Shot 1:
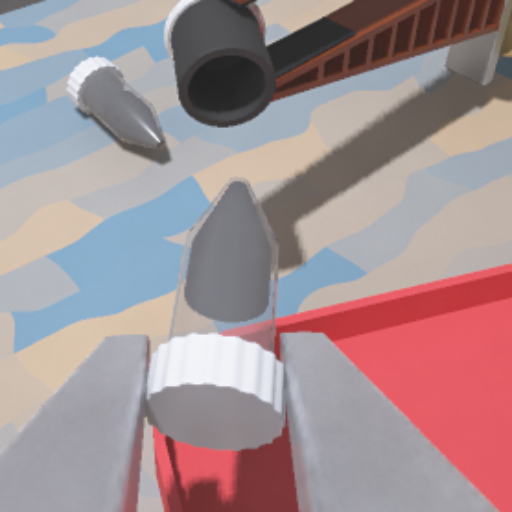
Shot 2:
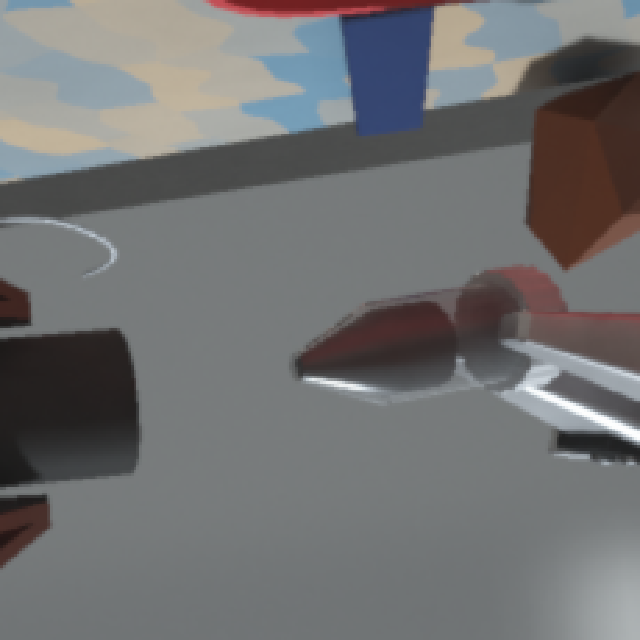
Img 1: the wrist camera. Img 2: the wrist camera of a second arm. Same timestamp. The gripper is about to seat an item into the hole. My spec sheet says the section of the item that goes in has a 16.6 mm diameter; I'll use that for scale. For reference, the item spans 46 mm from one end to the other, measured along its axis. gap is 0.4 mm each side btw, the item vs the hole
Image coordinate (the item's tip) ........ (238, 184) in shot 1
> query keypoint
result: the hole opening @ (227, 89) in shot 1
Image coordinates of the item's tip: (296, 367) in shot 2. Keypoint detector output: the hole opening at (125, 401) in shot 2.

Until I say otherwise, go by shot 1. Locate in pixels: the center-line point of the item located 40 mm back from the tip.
(217, 380)
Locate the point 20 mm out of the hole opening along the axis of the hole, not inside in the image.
(241, 148)
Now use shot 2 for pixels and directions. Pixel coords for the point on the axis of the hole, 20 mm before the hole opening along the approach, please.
(255, 388)
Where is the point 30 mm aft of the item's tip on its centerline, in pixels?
(452, 339)
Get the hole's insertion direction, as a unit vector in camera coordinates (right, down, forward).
[-0.97, 0.10, -0.22]
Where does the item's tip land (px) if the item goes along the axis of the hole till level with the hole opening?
(122, 384)
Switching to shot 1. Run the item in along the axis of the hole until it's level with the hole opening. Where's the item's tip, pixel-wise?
(220, 99)
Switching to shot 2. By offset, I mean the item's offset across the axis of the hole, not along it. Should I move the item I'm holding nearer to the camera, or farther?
I should move it nearer.
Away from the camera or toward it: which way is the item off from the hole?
away
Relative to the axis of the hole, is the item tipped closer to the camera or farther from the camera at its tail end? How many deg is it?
Farther, 13°
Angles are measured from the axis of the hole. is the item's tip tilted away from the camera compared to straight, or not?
no
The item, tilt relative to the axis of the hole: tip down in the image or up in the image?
Down
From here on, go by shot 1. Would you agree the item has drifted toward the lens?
No
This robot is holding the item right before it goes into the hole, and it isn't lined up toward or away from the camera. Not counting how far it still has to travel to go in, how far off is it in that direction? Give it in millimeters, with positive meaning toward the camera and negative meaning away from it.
-2.2 mm
